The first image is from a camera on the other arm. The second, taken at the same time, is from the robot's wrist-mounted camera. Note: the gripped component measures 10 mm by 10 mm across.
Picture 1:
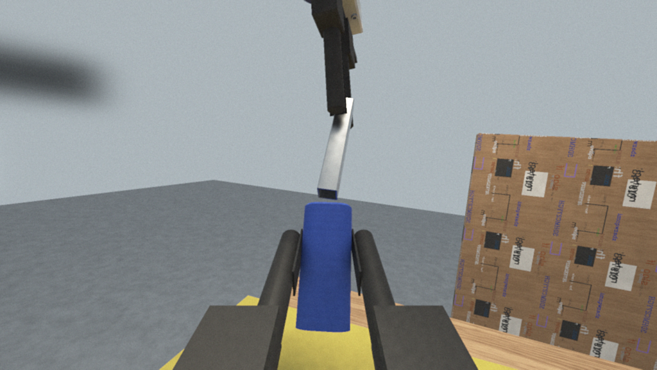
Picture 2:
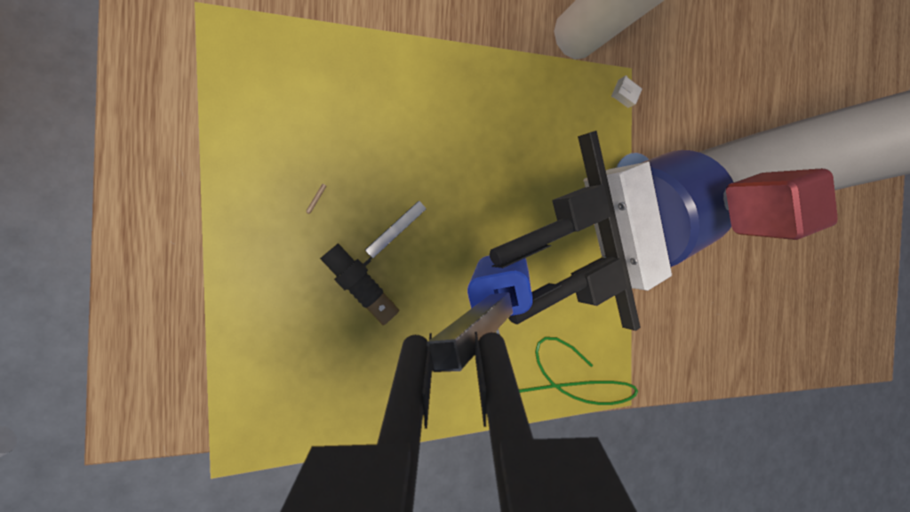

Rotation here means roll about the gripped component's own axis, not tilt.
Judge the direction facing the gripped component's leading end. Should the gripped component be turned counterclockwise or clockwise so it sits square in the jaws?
counterclockwise

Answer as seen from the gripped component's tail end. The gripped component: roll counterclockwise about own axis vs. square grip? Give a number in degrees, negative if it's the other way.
11

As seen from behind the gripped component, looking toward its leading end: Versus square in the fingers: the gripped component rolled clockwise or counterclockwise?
counterclockwise

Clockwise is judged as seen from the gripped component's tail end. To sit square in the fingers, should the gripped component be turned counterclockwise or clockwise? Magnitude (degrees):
11 degrees clockwise

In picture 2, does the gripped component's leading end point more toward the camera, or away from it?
away

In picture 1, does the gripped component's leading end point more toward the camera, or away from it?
toward
